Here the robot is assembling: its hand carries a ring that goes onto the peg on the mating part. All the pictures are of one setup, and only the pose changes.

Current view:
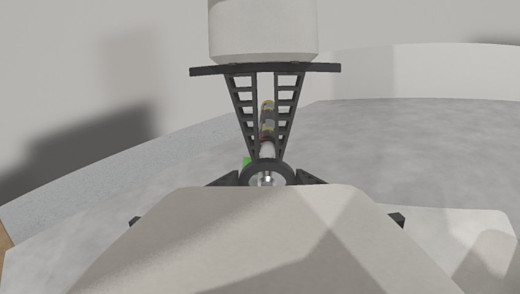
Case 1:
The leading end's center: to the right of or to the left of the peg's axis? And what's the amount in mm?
0 mm
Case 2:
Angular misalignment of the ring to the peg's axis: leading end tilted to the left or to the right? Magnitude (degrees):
1° left
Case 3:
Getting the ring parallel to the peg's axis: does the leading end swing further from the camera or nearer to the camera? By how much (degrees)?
3° further
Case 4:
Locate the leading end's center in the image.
(267, 180)
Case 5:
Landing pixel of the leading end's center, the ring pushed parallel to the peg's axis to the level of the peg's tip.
(267, 177)
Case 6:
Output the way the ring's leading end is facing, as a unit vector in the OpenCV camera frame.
[0.02, -0.51, 0.86]
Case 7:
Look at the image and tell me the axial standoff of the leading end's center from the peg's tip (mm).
3

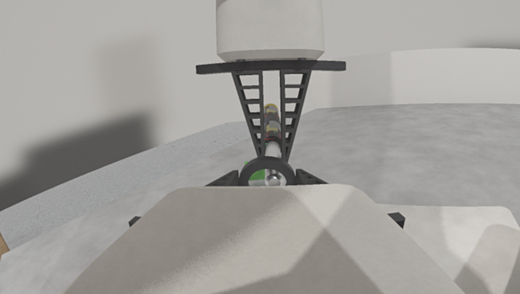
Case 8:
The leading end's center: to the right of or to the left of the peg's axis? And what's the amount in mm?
4 mm left
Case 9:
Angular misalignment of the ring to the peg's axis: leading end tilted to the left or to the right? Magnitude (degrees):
0°
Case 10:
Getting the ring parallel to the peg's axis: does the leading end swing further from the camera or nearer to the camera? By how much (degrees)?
0°
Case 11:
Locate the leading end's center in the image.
(267, 180)
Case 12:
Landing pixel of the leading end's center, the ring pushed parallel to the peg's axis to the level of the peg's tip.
(267, 178)
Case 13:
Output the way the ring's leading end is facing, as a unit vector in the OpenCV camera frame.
[0.03, -0.43, 0.90]
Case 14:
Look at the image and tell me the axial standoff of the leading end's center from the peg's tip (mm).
3

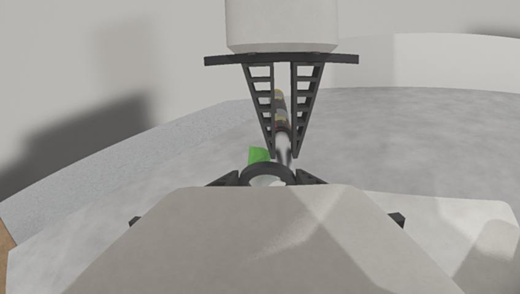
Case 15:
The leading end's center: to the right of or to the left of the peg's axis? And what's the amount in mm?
11 mm left
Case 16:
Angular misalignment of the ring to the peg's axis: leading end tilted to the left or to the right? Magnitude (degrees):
3° right
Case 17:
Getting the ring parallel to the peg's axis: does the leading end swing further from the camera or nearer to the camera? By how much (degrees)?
10° further
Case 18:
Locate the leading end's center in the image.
(267, 180)
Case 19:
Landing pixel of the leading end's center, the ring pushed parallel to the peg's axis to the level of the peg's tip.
(267, 175)
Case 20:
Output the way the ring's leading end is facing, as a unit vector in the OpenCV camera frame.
[0.07, -0.66, 0.75]
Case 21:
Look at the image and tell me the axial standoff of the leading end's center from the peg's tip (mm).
5

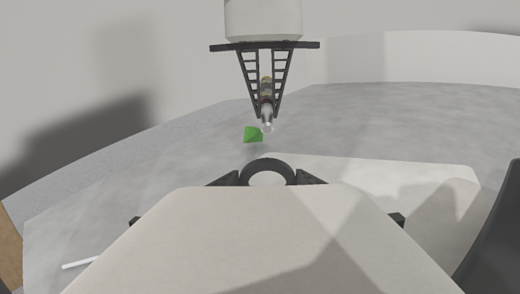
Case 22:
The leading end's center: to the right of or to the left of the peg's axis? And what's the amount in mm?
0 mm
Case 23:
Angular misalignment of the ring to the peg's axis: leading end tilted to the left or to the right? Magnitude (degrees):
0°
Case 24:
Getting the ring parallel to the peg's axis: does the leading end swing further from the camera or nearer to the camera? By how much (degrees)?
0°
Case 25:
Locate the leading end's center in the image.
(267, 180)
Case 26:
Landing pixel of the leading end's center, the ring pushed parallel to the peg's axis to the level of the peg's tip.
(267, 129)
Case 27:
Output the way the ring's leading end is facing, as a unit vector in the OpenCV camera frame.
[0.02, -0.51, 0.86]
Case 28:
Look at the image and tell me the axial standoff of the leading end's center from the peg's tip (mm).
66

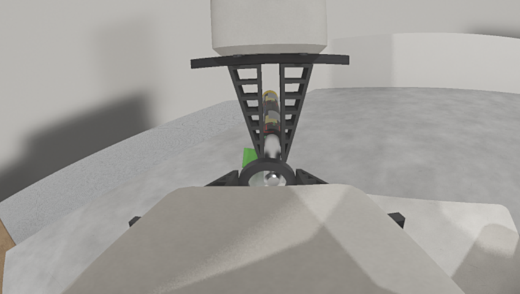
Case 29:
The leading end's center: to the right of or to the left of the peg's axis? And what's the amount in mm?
4 mm left
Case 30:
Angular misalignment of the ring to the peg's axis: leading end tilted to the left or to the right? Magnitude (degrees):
0°
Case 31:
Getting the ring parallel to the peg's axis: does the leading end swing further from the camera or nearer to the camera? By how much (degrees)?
0°
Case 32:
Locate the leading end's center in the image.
(267, 180)
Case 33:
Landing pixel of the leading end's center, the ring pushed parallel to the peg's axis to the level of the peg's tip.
(267, 179)
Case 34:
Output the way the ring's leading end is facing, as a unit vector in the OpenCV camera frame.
[0.02, -0.51, 0.86]
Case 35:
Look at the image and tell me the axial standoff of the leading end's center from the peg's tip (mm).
1

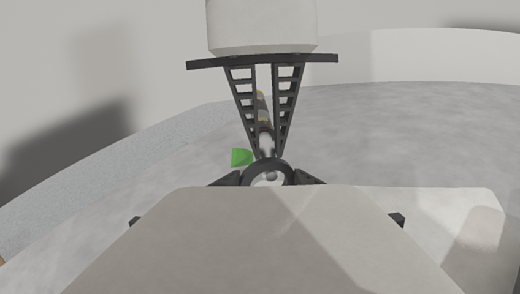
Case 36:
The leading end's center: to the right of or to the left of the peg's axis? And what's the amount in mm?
3 mm left
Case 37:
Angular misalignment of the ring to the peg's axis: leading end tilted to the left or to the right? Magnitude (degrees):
10° left
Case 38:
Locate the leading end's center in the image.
(266, 180)
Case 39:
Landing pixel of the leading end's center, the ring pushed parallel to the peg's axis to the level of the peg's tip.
(265, 173)
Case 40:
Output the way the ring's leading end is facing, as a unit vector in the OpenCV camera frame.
[-0.25, -0.49, 0.83]
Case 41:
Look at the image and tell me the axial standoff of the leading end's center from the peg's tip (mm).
7

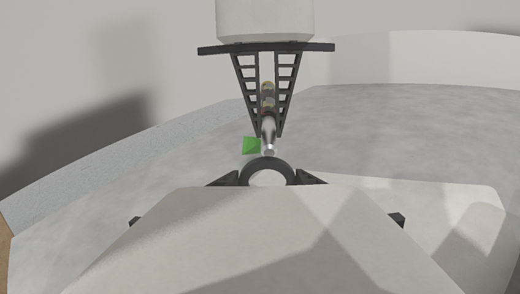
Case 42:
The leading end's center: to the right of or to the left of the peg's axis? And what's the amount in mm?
1 mm left
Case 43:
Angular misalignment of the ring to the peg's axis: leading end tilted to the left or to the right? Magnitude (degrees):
0°
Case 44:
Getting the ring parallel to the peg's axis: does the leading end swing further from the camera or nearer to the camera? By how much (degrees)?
5° nearer
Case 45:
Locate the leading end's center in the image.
(267, 180)
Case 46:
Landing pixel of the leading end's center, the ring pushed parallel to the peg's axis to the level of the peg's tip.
(267, 156)
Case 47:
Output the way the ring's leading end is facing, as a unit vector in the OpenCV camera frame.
[0.03, -0.44, 0.90]
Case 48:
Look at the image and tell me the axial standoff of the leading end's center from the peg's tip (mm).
26
